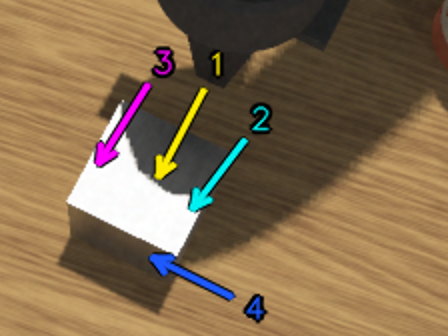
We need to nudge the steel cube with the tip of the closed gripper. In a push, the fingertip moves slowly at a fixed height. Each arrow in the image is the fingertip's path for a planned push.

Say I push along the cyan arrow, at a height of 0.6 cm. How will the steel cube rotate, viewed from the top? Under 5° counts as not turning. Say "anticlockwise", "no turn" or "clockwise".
clockwise
